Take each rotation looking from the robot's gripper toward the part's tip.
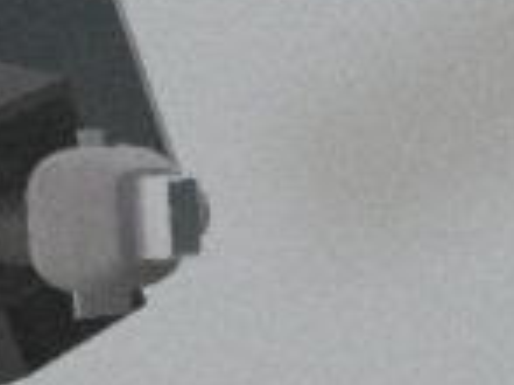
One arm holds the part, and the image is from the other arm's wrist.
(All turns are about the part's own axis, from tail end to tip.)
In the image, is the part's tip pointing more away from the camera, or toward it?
toward
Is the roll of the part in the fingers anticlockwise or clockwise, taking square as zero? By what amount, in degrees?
19° anticlockwise
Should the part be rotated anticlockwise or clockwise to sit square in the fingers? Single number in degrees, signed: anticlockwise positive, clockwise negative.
-19
